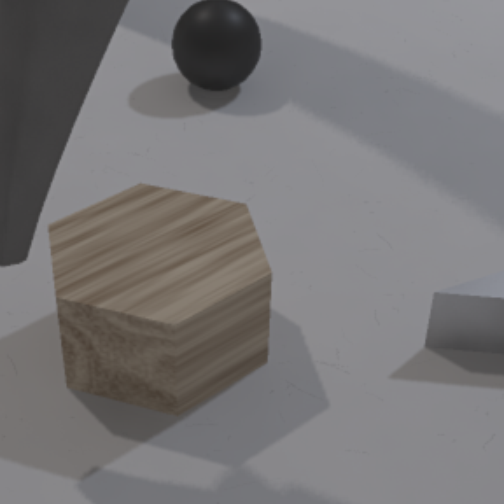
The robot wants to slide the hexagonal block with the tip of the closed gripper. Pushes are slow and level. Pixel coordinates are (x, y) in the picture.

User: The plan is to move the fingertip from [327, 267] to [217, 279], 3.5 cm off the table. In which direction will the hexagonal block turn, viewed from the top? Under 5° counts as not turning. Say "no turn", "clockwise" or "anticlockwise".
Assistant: clockwise
